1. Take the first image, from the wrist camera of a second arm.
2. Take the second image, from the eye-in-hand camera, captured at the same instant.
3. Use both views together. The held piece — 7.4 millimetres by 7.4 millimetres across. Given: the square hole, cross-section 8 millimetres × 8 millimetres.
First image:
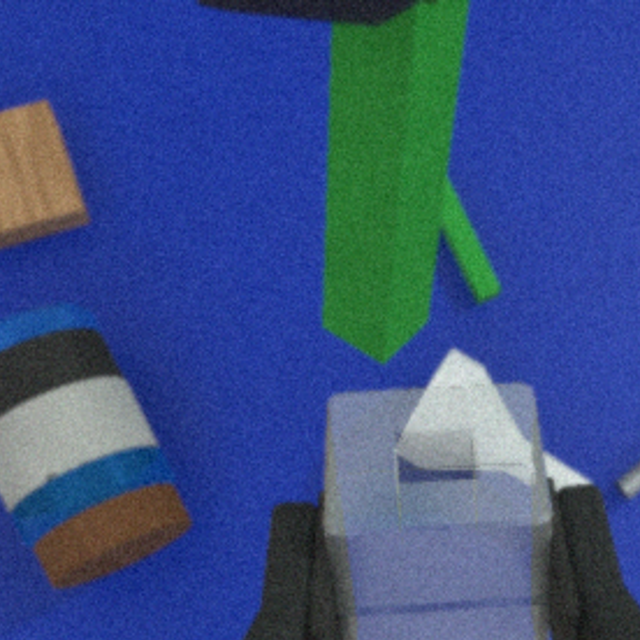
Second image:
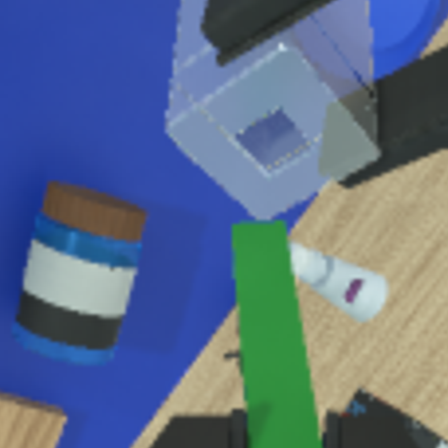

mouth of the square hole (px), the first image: (434, 452)
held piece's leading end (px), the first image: (375, 324)
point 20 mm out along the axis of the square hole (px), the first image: (423, 281)
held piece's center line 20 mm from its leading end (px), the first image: (388, 161)
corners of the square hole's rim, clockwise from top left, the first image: (394, 429), (471, 425), (476, 476), (395, 480)
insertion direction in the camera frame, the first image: [0.01, 0.69, 0.72]
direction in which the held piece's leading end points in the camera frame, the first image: [-0.14, 0.52, 0.84]
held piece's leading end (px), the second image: (259, 245)
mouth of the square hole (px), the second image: (273, 144)
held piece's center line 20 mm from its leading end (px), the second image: (269, 334)
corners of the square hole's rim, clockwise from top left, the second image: (233, 139), (279, 110), (313, 149), (268, 175)
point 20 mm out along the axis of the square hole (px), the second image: (271, 252)
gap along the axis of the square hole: 11.5 mm
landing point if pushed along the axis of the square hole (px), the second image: (260, 186)
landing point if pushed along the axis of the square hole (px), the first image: (384, 417)
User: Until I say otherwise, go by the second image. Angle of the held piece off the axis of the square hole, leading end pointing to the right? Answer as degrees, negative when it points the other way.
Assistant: -5
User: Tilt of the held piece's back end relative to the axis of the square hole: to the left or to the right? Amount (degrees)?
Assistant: right, 5 degrees
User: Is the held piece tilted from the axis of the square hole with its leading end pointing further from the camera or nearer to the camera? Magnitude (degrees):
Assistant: further, 14 degrees
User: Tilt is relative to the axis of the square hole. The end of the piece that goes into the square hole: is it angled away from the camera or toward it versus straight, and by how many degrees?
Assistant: Away from the camera, 14°
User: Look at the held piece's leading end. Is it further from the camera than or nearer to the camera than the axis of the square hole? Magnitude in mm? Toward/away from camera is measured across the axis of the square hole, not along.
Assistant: further, 7.8 mm
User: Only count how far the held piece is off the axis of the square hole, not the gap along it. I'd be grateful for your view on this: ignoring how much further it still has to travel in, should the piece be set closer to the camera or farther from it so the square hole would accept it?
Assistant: closer
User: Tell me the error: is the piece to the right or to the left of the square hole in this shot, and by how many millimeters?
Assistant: To the left, 1.6 millimeters
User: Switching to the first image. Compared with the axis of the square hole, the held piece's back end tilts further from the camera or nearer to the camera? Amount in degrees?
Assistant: nearer, 13 degrees
